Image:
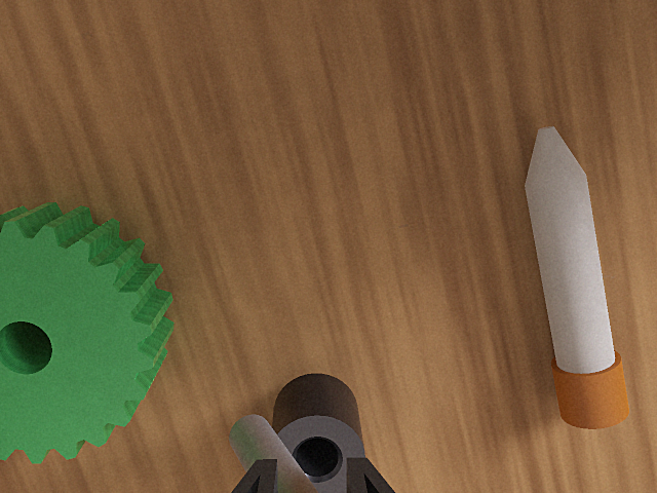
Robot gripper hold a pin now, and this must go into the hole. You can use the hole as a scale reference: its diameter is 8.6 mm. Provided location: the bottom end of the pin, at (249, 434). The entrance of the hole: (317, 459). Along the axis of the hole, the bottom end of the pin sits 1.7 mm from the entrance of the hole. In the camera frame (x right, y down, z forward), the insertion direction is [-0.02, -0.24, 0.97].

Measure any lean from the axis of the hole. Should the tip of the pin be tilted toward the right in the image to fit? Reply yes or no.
yes
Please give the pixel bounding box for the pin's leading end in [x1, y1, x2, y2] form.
[229, 414, 269, 454]
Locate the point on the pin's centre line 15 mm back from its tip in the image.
(275, 474)
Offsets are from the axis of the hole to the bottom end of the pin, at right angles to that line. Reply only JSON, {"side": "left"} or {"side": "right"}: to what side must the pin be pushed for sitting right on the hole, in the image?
{"side": "right"}
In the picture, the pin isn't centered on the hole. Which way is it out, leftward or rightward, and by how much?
Leftward, 13.5 mm
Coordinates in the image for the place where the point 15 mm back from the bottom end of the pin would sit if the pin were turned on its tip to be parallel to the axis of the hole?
(242, 477)
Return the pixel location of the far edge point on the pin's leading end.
(248, 453)
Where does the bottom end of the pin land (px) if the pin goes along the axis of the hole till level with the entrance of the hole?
(250, 430)
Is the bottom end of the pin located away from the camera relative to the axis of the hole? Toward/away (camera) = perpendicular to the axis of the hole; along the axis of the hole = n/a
no
